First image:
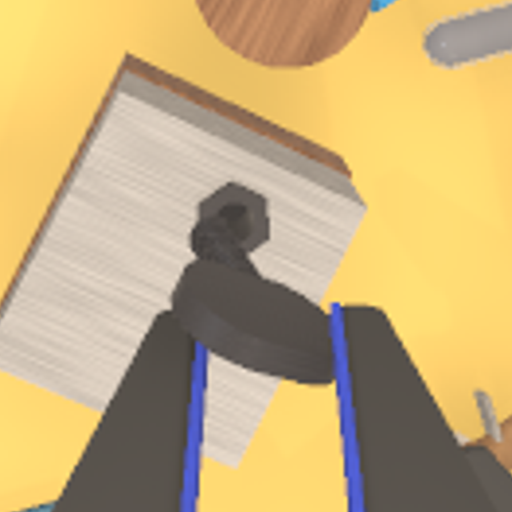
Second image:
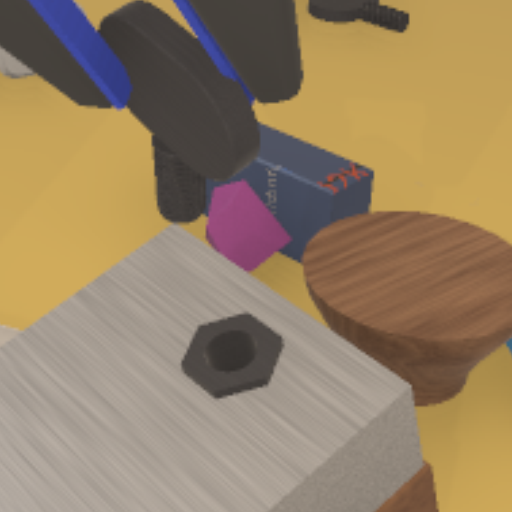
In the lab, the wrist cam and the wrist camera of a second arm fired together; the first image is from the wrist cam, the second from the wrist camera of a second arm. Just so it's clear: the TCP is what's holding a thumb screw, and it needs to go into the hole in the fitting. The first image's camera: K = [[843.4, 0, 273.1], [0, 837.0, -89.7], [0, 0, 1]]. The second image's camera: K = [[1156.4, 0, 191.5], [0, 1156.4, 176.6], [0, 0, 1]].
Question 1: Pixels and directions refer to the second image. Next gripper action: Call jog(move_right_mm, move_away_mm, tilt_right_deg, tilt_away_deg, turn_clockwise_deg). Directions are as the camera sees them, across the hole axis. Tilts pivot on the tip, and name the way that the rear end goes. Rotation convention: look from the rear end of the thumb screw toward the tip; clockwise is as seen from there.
jog(0.9, -10.3, -8, 14, 0)
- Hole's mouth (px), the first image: [234, 223]
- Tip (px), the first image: [208, 235]
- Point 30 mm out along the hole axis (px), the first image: [246, 289]
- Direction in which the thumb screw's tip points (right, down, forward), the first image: [-0.37, -0.15, 0.92]
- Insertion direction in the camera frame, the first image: [-0.12, -0.03, 0.99]
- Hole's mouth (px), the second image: [231, 350]
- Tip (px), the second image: [181, 205]
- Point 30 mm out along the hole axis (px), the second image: [191, 218]
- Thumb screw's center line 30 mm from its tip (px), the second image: [174, 76]
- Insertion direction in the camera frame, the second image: [0.22, 0.75, 0.62]
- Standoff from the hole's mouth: 24.4 mm
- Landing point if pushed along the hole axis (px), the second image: [213, 309]
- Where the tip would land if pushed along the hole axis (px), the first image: [203, 188]
